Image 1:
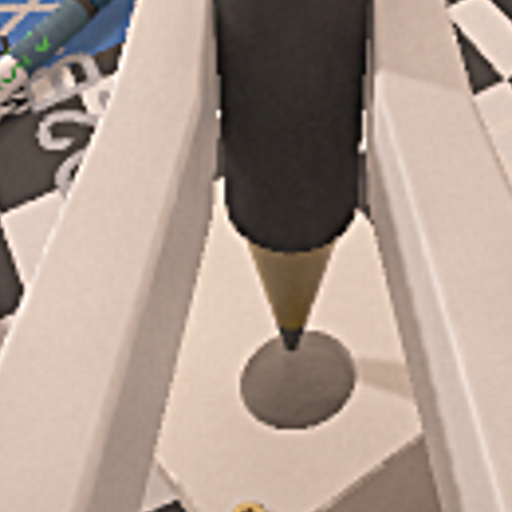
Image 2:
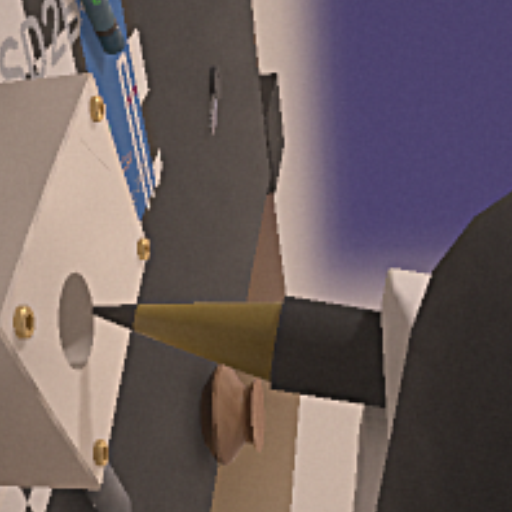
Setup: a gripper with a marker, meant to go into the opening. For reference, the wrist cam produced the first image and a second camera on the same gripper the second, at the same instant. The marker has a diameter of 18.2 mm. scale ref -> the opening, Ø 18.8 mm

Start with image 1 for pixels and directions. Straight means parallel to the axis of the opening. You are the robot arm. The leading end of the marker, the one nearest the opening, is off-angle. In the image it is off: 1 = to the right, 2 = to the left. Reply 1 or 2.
2
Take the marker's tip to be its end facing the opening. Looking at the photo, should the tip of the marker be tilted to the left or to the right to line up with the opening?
To the right.
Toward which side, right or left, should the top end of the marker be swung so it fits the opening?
left
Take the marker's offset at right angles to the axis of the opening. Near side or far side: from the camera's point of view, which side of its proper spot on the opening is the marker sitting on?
Far side
